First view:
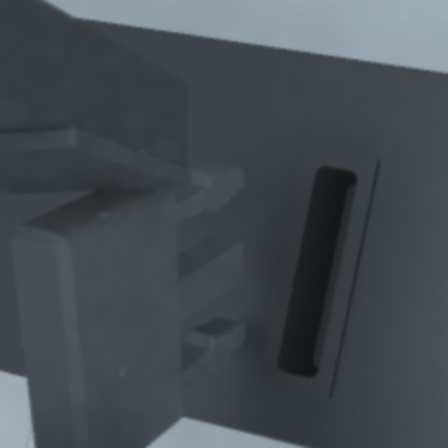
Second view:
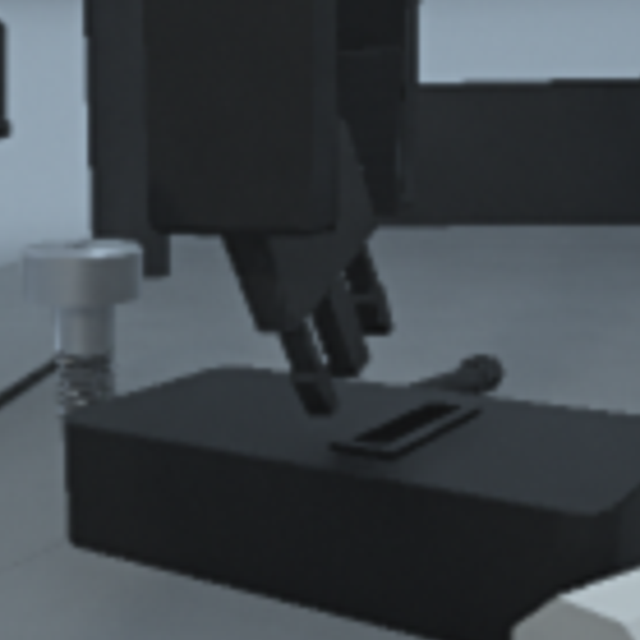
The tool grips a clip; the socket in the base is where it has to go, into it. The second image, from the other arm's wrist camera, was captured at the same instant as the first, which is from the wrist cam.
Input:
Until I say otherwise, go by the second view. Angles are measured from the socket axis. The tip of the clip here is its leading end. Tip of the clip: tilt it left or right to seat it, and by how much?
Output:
Left by 17°
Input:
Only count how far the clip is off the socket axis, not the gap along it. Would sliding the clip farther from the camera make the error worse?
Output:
Yes
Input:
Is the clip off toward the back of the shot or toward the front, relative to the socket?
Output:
Toward the back
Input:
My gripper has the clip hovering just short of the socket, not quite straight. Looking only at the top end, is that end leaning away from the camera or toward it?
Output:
Toward the camera.
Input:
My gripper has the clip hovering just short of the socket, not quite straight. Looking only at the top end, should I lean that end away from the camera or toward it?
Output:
Away from the camera.
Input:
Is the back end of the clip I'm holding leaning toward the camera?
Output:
Yes.
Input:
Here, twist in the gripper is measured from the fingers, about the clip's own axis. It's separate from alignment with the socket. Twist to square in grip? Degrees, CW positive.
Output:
-14°
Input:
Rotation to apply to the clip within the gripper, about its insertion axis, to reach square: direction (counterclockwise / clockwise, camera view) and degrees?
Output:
counterclockwise, 14°
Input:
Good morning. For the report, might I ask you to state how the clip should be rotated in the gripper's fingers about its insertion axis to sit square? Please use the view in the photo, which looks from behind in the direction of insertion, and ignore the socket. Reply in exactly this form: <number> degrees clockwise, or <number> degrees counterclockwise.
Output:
14 degrees counterclockwise
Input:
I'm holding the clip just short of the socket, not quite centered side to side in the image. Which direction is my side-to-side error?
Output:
Leftward.
